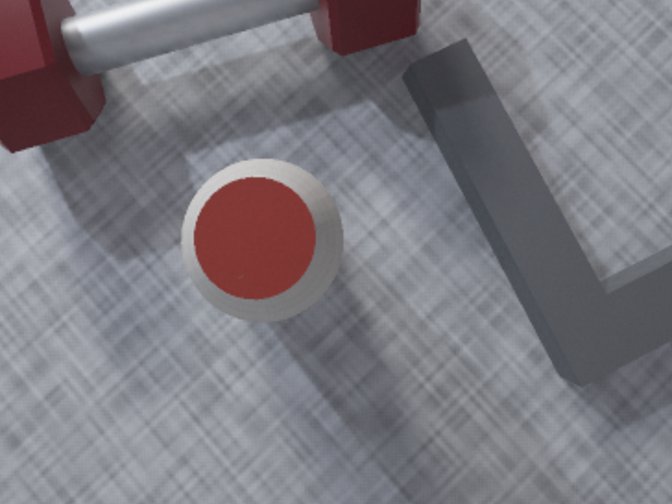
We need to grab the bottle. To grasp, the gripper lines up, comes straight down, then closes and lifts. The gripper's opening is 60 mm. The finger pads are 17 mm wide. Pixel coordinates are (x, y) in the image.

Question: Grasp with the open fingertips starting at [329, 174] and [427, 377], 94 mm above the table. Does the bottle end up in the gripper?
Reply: No
